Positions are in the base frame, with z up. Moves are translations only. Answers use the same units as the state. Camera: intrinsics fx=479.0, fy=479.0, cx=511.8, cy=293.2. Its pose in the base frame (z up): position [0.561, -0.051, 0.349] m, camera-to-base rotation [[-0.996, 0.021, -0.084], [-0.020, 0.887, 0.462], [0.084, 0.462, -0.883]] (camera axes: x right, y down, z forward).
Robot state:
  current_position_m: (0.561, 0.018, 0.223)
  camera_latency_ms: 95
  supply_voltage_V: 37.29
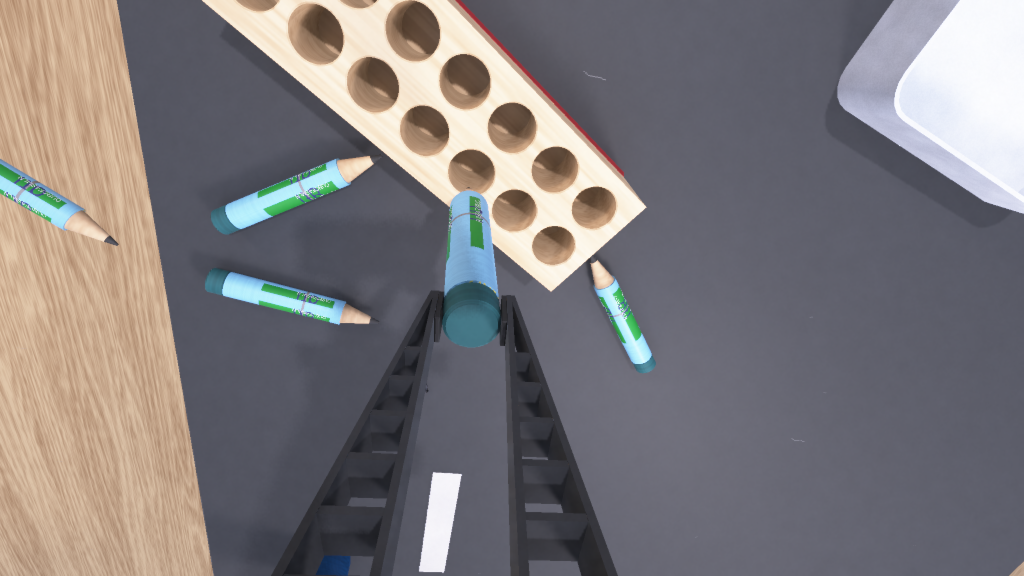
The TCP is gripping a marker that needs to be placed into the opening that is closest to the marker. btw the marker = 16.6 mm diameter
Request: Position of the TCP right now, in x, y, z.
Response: (0.561, 0.018, 0.223)
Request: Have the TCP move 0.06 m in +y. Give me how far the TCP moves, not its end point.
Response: (0.000, 0.060, 0.000)
